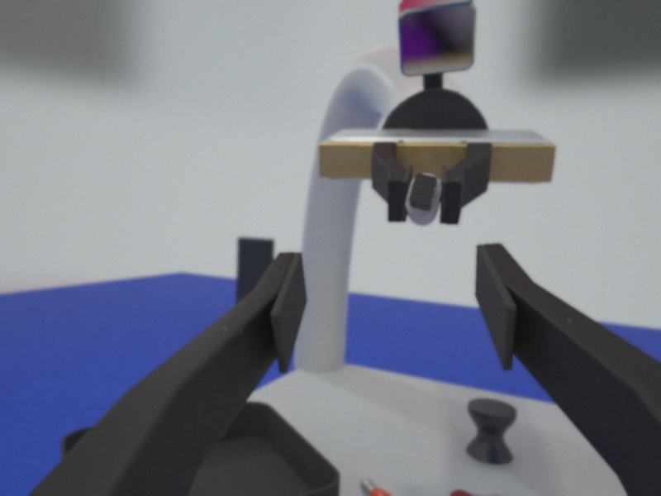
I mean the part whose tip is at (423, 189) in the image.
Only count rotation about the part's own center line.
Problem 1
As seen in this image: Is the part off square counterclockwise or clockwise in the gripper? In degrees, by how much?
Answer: 12 deg clockwise
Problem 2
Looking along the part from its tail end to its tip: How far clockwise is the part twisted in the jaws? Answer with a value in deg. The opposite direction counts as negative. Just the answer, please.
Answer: -12
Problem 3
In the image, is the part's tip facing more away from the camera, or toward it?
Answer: toward
